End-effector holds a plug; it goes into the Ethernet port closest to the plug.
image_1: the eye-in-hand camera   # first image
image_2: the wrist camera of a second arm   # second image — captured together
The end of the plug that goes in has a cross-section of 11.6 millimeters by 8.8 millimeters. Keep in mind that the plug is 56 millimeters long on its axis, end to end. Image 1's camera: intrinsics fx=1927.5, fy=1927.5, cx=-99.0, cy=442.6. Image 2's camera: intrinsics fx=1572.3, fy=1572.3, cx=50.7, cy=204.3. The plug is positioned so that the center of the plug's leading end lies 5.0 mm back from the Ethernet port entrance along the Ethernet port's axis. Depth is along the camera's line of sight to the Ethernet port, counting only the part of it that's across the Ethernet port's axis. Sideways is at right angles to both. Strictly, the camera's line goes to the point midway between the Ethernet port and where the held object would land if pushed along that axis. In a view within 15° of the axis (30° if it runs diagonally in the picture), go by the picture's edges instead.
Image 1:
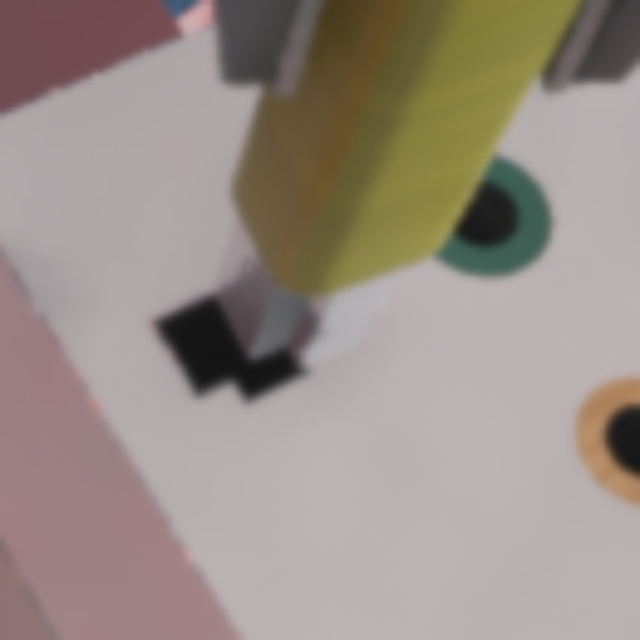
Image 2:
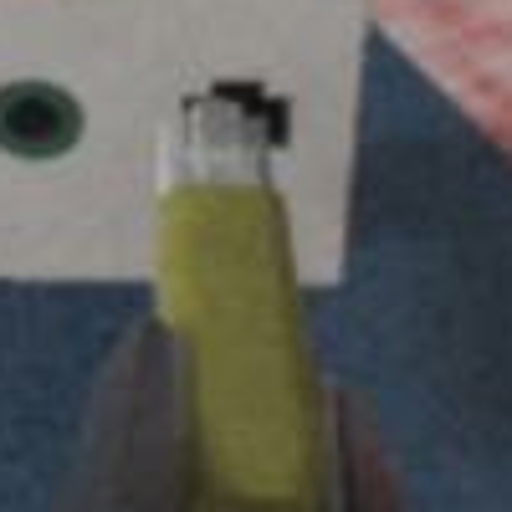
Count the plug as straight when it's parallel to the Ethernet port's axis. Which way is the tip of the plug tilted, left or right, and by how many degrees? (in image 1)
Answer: Right, 1.8 degrees

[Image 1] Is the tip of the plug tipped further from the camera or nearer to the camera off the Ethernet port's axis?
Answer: Further

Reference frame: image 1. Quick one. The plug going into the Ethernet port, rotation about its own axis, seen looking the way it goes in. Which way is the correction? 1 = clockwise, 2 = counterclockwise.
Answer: 2
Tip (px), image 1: (296, 301)
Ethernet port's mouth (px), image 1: (238, 327)
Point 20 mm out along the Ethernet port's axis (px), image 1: (297, 203)
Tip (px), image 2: (210, 136)
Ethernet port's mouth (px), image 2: (235, 122)
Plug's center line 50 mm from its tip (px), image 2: (244, 474)
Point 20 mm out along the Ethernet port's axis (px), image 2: (238, 235)
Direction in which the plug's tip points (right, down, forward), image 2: [0.01, -0.65, 0.76]
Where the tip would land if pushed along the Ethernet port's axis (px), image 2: (210, 110)
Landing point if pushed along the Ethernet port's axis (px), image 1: (281, 329)

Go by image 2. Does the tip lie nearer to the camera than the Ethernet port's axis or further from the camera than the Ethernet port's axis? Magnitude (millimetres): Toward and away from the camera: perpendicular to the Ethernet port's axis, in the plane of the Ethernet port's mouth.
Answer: Nearer, 1.9 mm

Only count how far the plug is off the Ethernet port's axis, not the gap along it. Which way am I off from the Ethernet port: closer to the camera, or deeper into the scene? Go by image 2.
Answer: Closer to the camera.
